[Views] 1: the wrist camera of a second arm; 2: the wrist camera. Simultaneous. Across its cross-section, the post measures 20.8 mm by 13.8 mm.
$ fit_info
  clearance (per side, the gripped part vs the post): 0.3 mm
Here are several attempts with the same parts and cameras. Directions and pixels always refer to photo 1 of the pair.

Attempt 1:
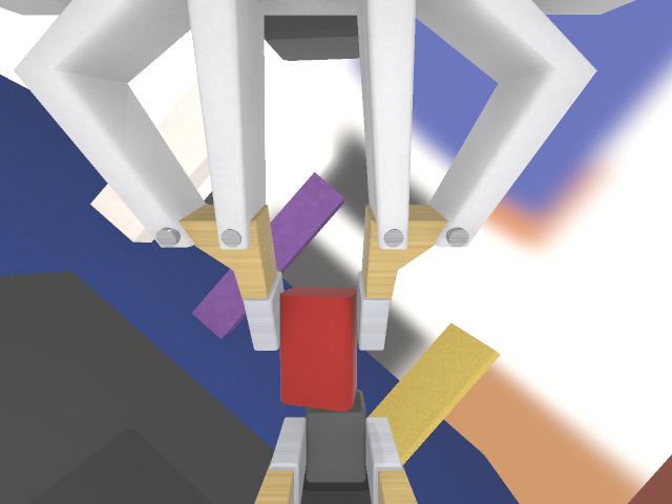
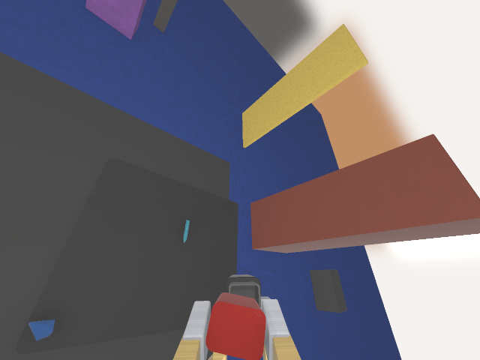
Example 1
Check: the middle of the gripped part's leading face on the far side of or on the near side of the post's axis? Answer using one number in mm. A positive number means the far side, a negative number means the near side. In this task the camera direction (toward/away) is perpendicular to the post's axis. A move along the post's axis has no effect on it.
-6.6

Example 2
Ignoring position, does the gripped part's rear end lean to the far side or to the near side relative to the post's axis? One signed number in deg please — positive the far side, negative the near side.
0

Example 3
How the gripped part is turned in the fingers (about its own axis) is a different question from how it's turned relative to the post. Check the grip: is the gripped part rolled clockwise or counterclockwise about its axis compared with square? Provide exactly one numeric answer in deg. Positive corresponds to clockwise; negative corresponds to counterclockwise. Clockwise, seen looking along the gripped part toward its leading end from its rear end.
11

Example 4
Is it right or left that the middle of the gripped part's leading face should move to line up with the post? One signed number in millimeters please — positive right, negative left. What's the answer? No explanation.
5.6
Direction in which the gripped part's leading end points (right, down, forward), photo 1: [0.00, 1.00, 0.02]
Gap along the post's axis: 7.0 mm

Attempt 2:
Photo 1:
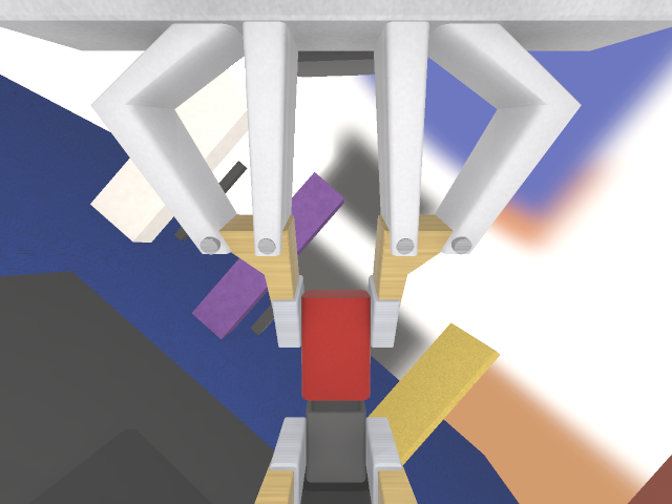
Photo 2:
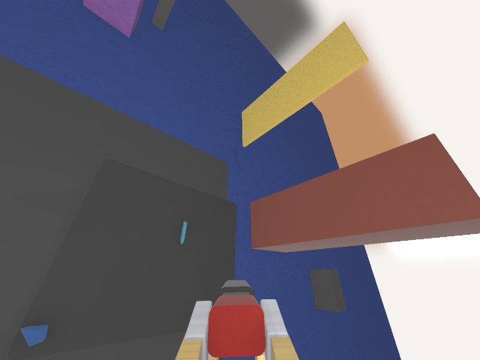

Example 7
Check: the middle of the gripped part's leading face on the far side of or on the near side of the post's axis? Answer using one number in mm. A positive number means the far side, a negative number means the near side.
0.0

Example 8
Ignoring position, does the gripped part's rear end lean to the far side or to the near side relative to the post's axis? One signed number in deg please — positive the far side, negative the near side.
0

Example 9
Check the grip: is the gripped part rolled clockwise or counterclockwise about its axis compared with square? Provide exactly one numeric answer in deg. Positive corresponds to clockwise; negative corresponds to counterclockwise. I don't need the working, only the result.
0

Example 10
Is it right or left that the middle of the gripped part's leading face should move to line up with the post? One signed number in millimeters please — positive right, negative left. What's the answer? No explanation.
0.0
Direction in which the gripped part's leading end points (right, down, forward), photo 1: [0.00, 1.00, 0.02]
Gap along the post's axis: 5.0 mm

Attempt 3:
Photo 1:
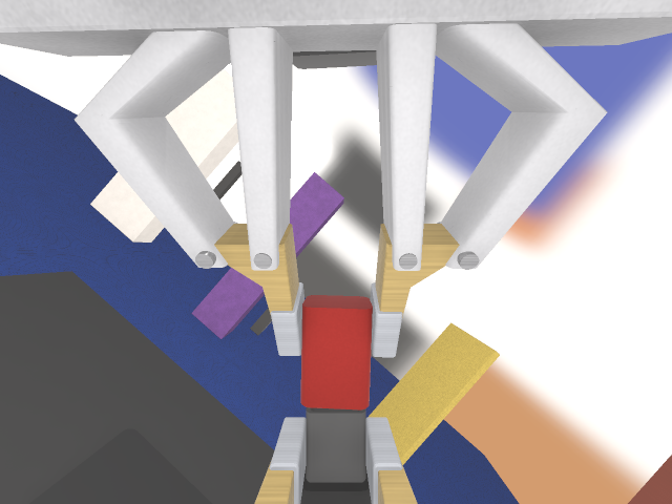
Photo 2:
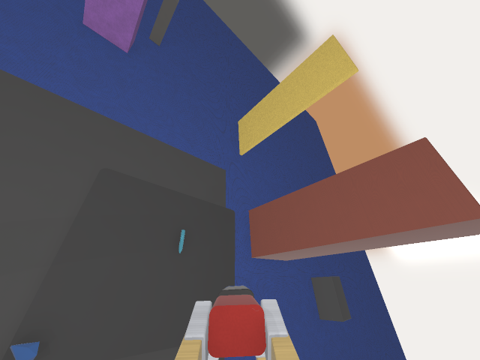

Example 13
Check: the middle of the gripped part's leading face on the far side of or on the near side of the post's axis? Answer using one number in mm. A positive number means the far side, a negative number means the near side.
0.0

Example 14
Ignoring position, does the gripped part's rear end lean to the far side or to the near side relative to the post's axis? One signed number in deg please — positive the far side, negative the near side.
-3

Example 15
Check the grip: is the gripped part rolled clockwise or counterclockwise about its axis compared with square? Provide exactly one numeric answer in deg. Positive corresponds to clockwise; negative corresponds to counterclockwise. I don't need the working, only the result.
0

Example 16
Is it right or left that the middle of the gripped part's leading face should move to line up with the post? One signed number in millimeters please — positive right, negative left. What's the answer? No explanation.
0.3
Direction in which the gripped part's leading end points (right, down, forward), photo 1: [-0.03, 1.00, 0.06]
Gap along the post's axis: 2.6 mm

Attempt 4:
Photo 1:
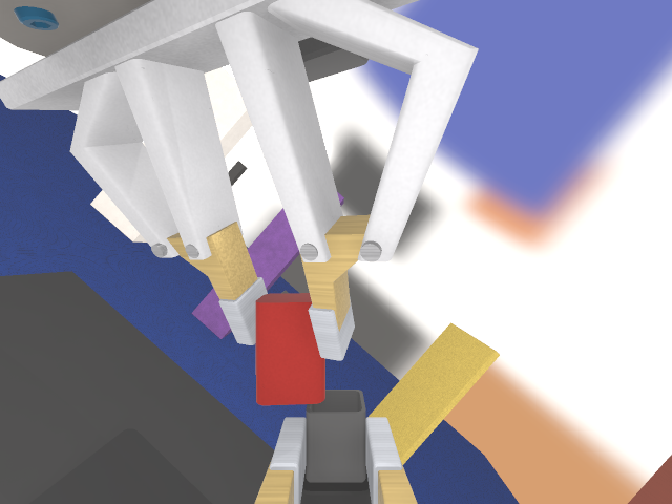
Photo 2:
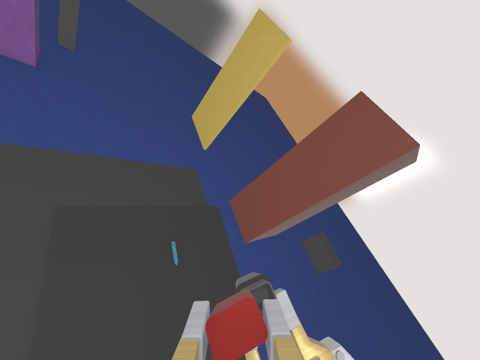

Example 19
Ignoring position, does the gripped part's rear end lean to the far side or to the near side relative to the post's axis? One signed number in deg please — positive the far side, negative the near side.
0

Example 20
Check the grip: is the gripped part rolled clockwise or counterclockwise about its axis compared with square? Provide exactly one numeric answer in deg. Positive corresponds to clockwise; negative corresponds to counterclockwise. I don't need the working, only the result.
-23

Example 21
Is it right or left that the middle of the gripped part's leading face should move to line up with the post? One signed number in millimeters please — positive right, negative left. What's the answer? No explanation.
15.7
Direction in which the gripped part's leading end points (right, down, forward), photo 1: [0.00, 1.00, 0.02]
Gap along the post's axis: 3.6 mm
